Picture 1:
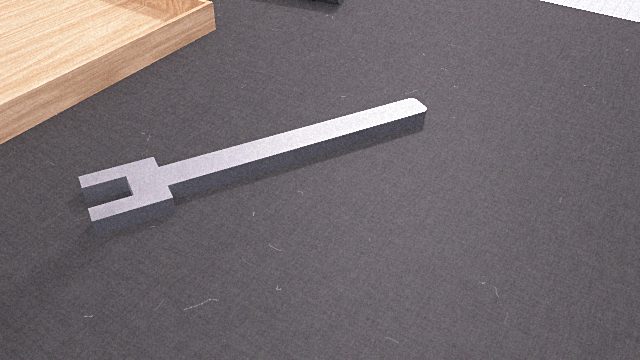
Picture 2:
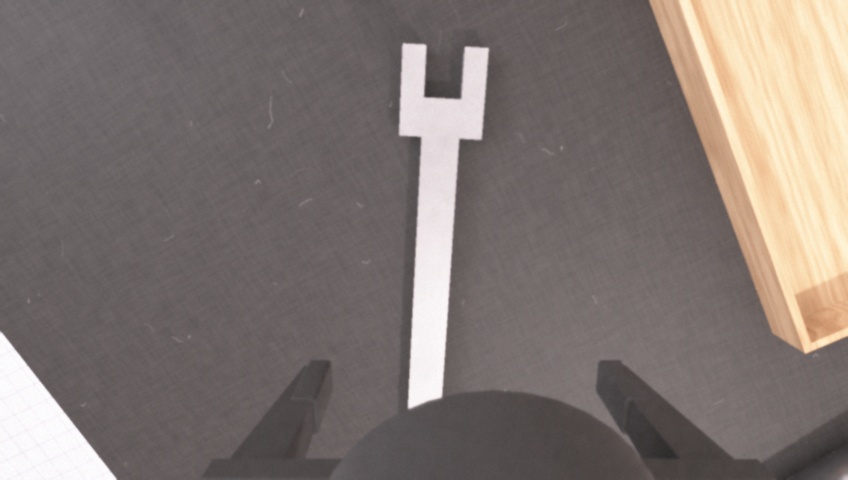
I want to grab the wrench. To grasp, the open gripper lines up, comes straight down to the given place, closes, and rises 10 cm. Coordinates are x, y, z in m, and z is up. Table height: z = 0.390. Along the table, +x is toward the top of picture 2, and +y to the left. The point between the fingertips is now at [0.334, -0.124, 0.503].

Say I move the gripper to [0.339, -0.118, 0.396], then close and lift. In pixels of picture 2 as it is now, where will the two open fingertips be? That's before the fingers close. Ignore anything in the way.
[362, 254] and [512, 253]

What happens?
It's held firmly, and lifts cleanly.
